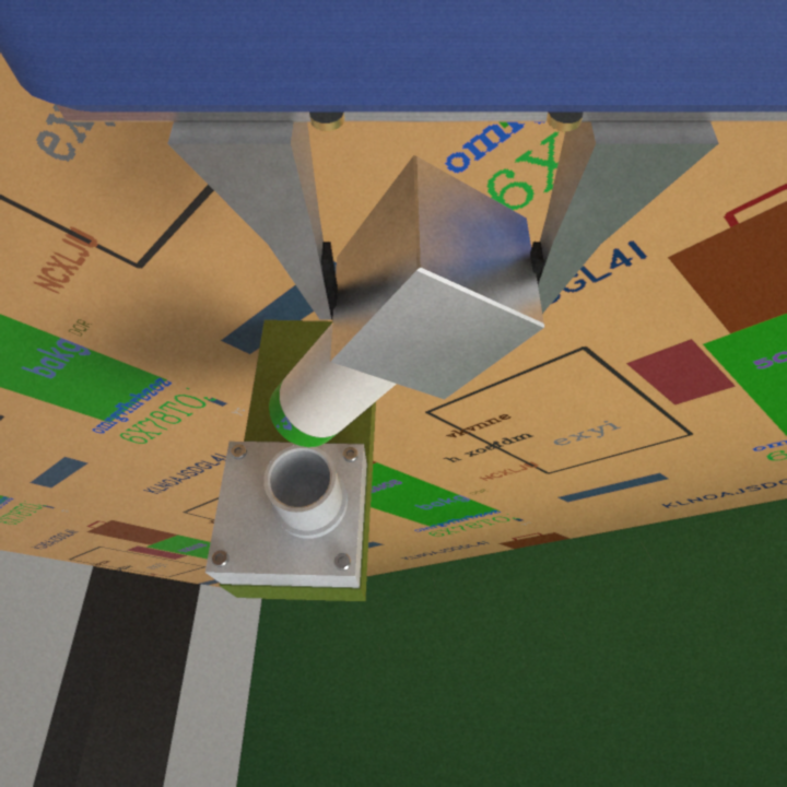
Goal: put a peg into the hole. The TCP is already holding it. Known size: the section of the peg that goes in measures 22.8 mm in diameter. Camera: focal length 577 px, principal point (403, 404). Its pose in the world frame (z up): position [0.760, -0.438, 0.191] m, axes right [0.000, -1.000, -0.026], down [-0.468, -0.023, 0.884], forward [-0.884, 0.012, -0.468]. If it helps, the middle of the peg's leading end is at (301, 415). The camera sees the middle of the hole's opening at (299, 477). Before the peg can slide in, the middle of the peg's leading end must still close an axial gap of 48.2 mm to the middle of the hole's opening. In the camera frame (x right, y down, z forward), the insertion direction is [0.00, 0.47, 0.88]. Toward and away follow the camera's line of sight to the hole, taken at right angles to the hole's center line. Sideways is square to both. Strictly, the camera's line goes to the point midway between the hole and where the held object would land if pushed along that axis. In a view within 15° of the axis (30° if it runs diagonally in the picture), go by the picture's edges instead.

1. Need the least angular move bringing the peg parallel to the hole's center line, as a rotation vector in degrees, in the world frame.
[0, -3, 33]

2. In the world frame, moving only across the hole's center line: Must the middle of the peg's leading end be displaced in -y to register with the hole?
no

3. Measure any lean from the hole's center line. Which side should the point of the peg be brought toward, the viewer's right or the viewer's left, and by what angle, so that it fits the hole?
The viewer's right, 31°

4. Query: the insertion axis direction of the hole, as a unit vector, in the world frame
[-1.00, 0.00, 0.00]
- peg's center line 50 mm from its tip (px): (384, 334)
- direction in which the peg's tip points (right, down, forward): [-0.54, 0.42, 0.73]
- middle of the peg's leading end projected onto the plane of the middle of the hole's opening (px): (320, 471)
